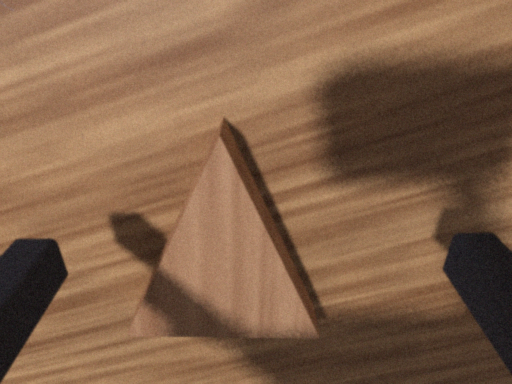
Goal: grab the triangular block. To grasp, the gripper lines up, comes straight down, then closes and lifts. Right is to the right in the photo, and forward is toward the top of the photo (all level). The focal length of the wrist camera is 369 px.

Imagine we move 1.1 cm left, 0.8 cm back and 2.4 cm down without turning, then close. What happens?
It's held firmly, and lifts cleanly.

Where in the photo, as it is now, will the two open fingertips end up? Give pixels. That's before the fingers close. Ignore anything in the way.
(70, 227) and (376, 223)

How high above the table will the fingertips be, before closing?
0.7 cm

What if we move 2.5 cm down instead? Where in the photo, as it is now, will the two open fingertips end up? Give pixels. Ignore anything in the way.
(98, 206) and (411, 202)

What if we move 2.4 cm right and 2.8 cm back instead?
(164, 326) and (497, 321)
